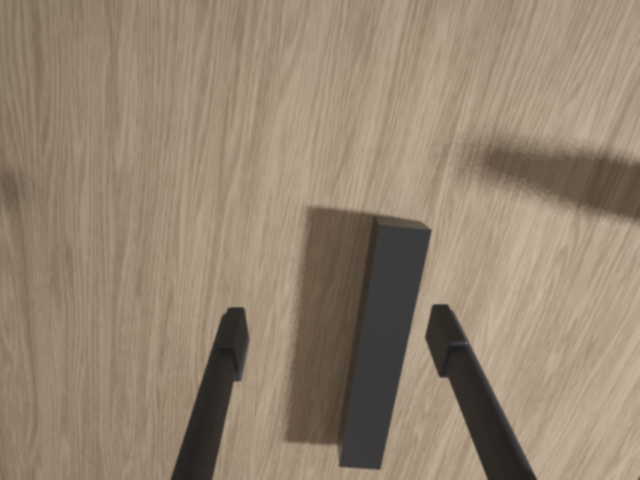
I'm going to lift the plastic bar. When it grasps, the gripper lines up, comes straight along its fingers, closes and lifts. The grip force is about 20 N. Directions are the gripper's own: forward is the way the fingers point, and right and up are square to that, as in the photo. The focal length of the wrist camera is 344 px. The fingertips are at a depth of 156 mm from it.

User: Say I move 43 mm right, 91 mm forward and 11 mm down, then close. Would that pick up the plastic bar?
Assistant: No.

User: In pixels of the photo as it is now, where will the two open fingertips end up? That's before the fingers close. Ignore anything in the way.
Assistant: (331, 237) and (448, 236)

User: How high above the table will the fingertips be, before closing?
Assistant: 41 mm

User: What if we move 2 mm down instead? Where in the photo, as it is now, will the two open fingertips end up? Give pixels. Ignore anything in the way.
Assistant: (247, 326) and (427, 323)

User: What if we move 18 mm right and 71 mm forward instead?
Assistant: (294, 241) and (424, 239)
